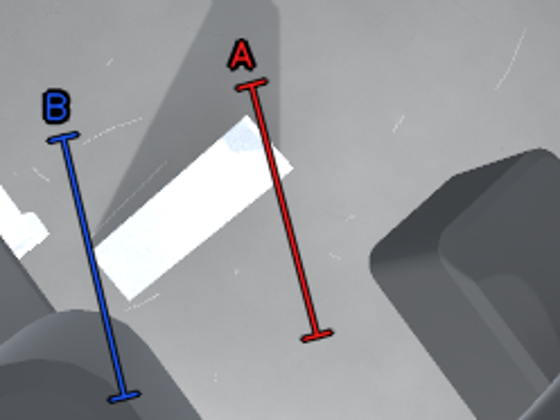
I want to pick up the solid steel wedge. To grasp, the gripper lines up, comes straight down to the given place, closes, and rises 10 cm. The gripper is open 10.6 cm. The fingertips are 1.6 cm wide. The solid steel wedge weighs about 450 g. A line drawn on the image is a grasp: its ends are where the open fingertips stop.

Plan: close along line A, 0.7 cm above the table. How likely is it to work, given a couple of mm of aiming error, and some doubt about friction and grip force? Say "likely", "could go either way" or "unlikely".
likely
